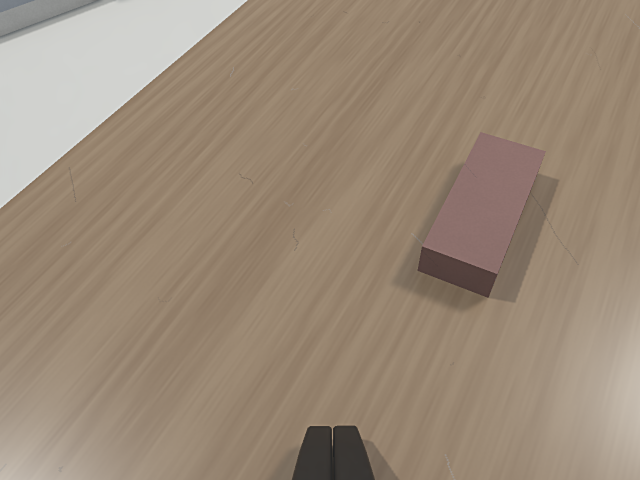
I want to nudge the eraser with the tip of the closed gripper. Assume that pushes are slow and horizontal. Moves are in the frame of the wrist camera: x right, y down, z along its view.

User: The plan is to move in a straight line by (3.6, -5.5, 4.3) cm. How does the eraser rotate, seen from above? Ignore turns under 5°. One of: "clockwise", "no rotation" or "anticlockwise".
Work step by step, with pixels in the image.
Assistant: The push goes from (332, 437) to (439, 224).
In the image, it goes mostly up.
The center of mass is at (484, 208). Projected to the push's height, it's at (482, 213).
The push's line passes left of the center of mass.
Pushing up, left of the center of mass, turns it clockwise.
Answer: clockwise
